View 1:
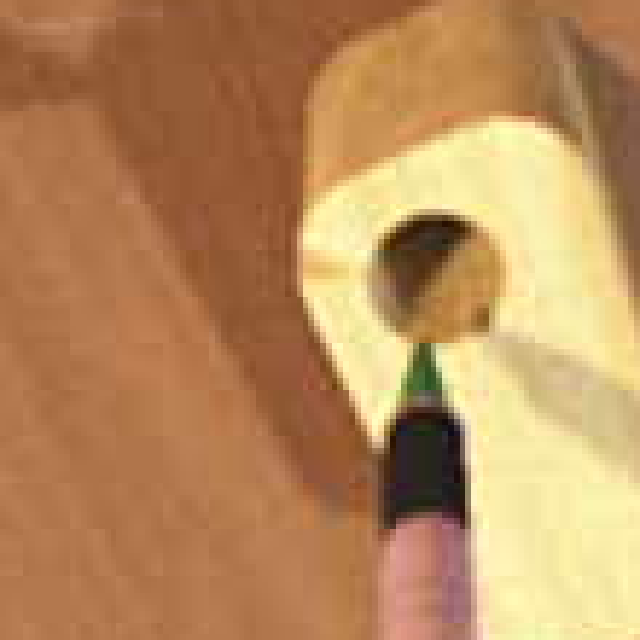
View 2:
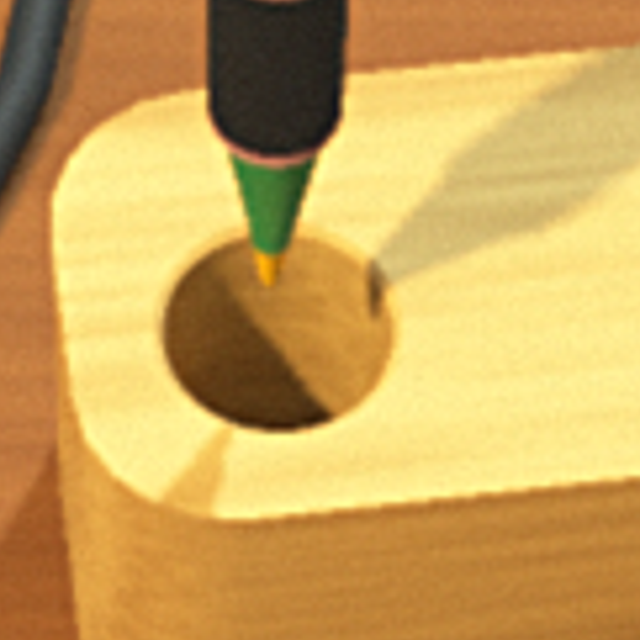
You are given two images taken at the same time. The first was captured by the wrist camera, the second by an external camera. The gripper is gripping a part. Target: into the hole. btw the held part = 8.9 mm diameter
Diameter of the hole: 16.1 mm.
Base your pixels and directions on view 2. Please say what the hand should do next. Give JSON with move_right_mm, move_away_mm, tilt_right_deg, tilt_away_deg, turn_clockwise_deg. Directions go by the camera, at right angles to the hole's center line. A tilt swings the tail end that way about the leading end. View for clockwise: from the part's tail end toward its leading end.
{"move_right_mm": 0.6, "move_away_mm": 1.7, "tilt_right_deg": 0, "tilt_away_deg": 0, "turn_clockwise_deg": 0}
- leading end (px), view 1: x=421, y=324
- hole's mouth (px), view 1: x=435, y=285
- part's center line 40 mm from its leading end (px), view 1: x=428, y=558
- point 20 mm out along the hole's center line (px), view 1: x=439, y=385
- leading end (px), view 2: x=270, y=281
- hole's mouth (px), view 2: x=277, y=327
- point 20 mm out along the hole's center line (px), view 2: x=282, y=167
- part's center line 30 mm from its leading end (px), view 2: x=277, y=27
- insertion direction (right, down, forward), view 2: [0.00, 0.63, 0.77]
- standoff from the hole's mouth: 9 mm
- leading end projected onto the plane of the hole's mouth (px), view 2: x=268, y=348
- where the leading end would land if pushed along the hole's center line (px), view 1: x=419, y=283
